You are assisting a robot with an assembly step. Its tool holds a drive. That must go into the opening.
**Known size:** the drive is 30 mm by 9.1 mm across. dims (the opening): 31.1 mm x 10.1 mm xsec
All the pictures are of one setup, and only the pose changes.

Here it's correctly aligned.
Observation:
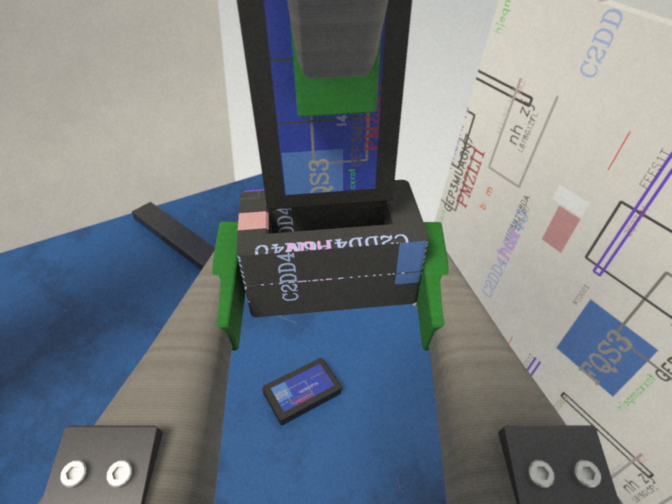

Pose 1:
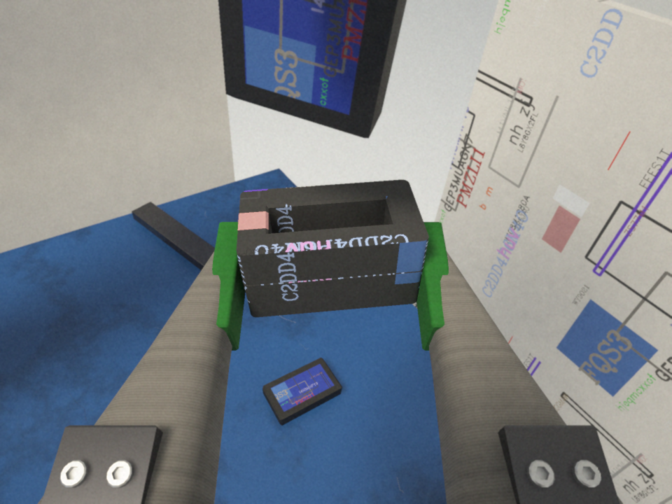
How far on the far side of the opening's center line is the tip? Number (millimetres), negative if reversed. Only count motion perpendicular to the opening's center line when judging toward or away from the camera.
-3
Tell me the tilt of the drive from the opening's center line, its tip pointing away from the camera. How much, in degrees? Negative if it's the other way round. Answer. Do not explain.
8
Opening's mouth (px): (329, 214)
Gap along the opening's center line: 31 mm

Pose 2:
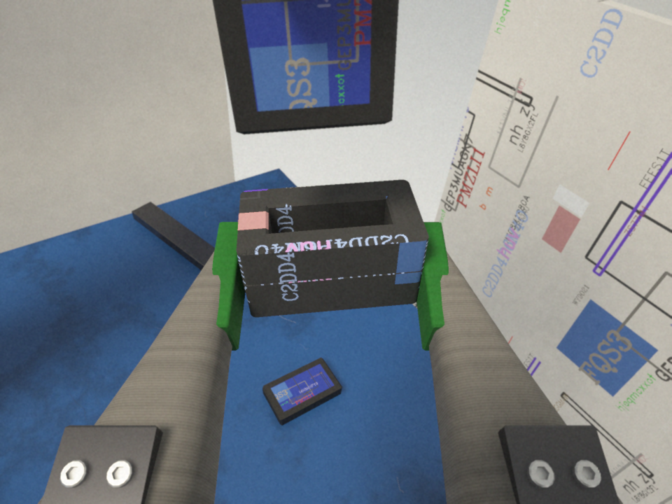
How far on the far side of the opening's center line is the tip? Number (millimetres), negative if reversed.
-6
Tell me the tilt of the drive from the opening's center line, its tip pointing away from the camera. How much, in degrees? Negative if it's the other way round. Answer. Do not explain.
-4
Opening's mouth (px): (329, 214)
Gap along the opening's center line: 29 mm

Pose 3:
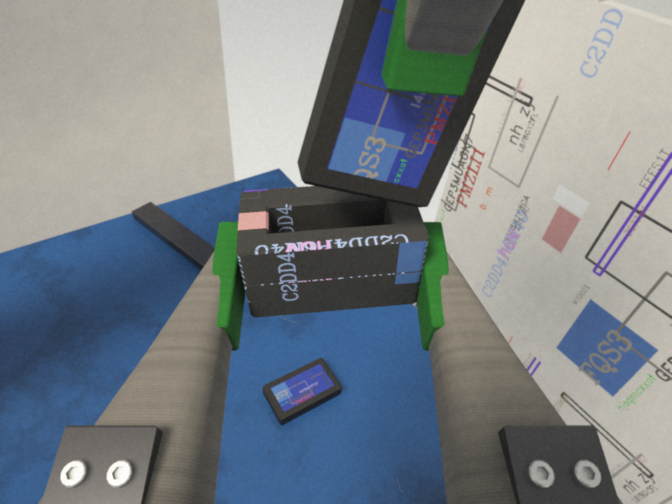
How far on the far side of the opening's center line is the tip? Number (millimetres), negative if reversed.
-5
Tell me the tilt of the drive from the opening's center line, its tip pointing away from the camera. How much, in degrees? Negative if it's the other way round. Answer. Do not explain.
-12
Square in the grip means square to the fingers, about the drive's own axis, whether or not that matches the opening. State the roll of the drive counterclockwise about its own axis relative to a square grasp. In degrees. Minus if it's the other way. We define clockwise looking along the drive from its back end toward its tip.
1
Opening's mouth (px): (329, 214)
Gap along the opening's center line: 12 mm

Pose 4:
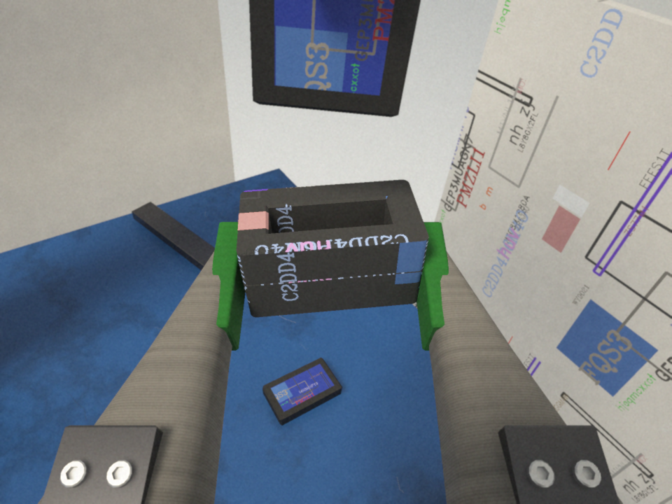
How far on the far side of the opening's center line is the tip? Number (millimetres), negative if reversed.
2
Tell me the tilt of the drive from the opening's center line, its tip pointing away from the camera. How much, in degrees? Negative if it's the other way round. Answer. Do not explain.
-1
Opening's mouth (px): (329, 214)
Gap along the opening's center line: 29 mm

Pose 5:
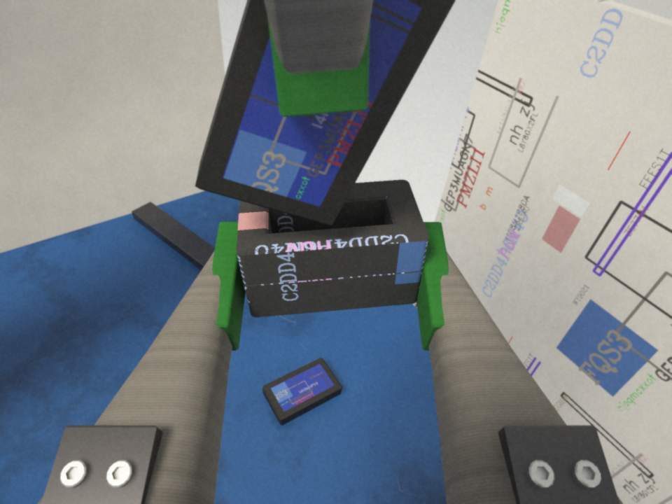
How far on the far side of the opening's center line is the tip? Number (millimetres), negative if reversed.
-9
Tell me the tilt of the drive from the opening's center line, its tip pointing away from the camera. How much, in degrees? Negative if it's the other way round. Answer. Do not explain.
-2
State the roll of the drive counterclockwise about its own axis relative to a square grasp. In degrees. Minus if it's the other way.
0
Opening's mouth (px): (329, 214)
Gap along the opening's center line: 13 mm

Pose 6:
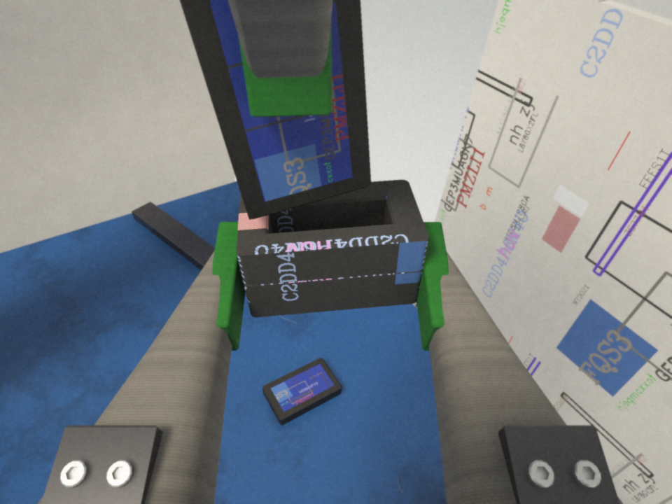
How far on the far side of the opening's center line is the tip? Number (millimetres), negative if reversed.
-1
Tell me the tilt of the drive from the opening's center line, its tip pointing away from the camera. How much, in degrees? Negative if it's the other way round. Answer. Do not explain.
1
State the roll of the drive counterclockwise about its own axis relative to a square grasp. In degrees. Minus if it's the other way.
15
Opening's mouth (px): (329, 214)
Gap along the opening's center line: 7 mm

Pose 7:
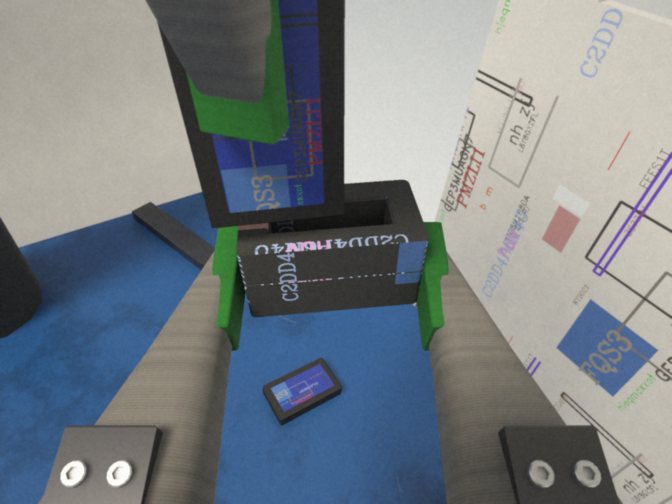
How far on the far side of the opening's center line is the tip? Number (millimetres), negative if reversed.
-6
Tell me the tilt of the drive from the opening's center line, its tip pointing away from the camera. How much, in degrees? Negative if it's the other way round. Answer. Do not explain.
0
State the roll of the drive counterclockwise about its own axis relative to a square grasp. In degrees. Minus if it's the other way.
27
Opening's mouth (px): (329, 214)
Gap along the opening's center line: 6 mm
